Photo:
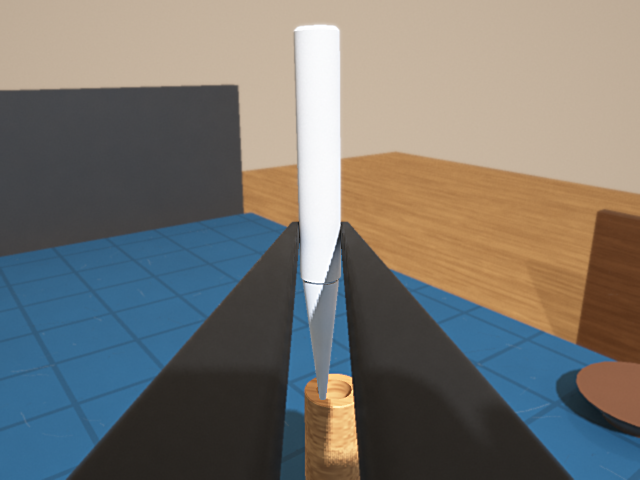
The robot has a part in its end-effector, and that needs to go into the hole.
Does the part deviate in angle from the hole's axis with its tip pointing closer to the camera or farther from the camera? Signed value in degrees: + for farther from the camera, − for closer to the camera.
-1
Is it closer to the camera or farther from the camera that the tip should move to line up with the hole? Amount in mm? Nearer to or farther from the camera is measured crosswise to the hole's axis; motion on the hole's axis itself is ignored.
13.5 mm farther
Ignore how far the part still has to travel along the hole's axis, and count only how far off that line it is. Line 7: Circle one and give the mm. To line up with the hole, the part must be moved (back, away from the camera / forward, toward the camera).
Back, away from the camera, 13.5 mm
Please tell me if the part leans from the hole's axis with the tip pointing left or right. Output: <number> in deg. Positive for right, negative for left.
1
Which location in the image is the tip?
x=322, y=398
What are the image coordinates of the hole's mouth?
x=334, y=389
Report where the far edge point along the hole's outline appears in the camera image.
x=334, y=379
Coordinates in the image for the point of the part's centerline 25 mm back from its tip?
x=321, y=326
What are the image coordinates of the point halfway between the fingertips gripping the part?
x=319, y=229
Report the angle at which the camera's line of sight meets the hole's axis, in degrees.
57
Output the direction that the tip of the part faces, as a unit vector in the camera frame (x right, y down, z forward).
[0.02, 0.96, 0.29]
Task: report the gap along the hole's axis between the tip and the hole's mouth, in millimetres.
5.5
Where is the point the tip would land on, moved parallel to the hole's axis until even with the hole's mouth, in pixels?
x=322, y=412
